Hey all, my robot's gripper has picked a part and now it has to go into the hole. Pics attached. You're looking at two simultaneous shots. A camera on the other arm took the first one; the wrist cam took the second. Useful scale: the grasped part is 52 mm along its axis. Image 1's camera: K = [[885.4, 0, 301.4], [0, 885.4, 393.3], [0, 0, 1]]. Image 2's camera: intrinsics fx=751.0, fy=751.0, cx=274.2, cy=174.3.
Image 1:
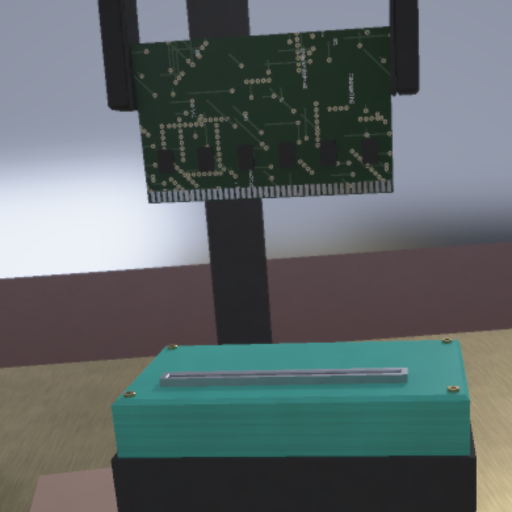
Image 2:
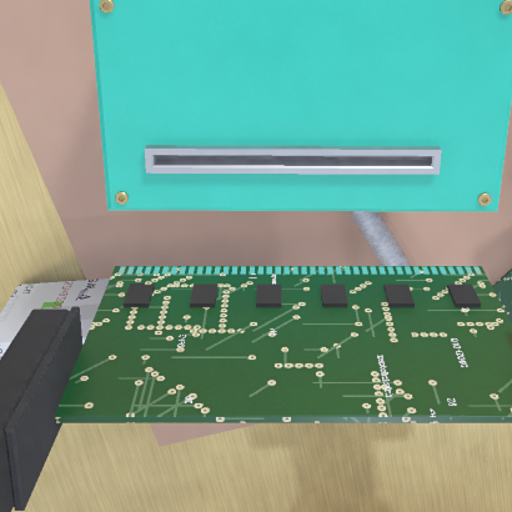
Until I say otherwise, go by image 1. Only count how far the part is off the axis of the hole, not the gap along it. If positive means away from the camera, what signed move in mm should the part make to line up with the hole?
+2 mm
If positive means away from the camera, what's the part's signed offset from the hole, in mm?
-2 mm
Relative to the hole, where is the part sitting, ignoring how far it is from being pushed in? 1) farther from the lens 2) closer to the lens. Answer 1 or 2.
2
